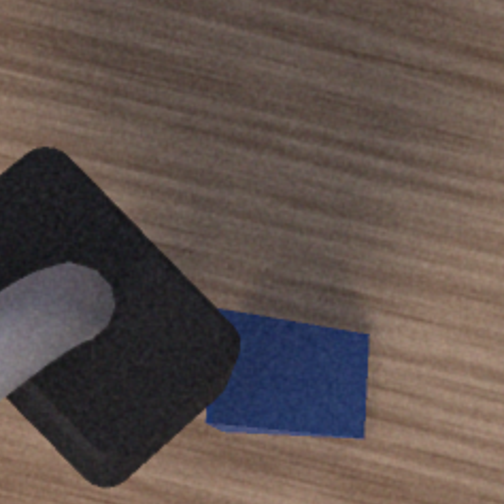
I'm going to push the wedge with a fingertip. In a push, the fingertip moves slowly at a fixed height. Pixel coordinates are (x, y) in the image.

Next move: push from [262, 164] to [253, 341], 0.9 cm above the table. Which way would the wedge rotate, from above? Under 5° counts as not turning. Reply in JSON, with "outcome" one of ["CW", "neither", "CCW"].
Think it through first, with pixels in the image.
In the image, it goes mostly down.
The center of mass is at [271, 378].
The push's line passes left of the center of mass.
Pushing down, left of the center of mass, turns it counterclockwise.
Answer: {"outcome": "CCW"}
